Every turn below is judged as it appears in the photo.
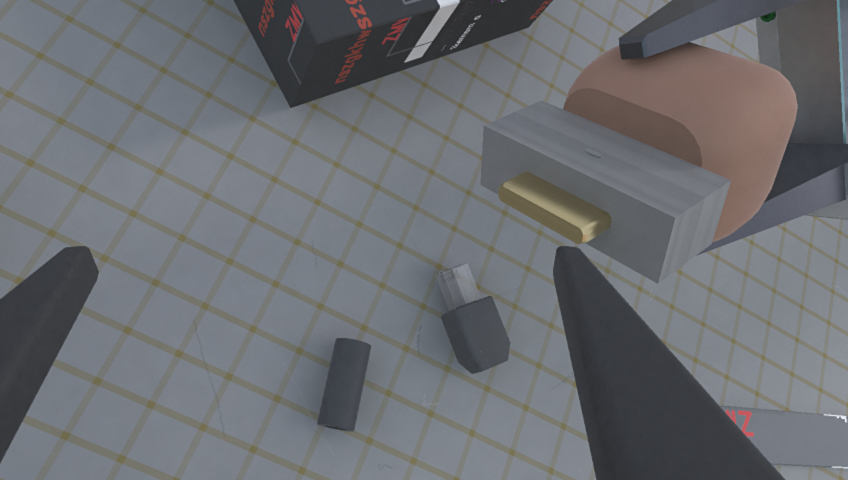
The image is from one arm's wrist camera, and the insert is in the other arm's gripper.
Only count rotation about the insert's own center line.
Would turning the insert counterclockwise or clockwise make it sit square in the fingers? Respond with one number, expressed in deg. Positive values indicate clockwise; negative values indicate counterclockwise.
-21.6
